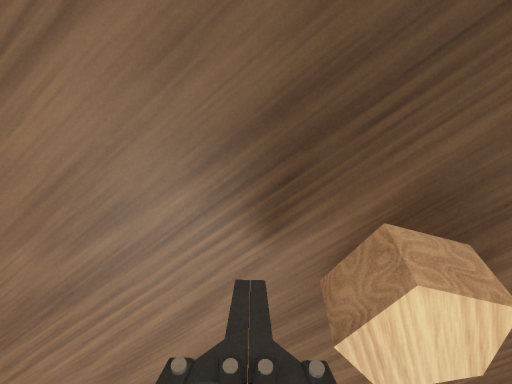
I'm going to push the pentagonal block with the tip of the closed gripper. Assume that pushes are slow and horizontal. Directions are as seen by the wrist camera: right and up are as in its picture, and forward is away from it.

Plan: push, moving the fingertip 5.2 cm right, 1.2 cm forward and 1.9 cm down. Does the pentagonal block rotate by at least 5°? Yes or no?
Yes
